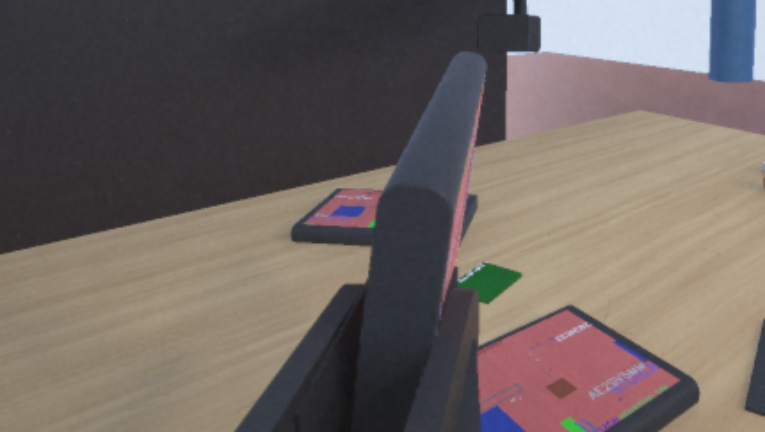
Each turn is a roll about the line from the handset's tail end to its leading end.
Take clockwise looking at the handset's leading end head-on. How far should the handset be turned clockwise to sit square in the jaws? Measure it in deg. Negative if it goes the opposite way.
8
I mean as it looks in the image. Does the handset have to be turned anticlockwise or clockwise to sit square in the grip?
anticlockwise
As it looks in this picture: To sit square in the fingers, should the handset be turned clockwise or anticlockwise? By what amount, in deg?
8 degrees anticlockwise
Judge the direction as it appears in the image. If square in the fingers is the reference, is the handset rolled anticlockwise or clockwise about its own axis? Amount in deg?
8 degrees clockwise
